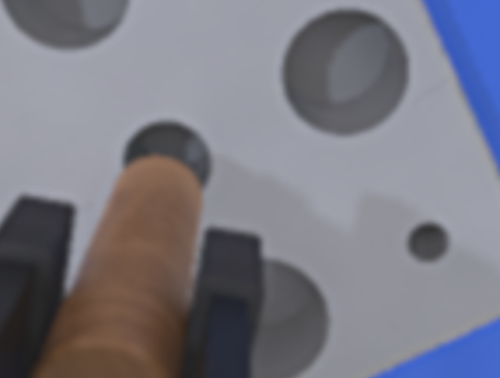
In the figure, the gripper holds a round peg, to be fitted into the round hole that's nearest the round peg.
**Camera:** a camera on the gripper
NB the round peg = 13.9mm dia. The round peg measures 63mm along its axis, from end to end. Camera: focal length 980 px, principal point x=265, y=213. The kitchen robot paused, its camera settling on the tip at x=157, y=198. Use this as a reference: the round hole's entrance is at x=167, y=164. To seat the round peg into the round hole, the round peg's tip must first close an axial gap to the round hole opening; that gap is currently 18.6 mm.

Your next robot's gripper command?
It's lined up and straight, so push it straight in.
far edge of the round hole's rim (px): x=156, y=205
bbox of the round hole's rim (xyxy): [122, 120, 211, 206]
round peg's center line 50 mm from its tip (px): x=117, y=344
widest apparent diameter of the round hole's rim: 90 px
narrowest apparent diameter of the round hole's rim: 85 px
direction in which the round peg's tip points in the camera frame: [-0.02, -0.32, 0.95]
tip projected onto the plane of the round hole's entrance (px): x=166, y=165
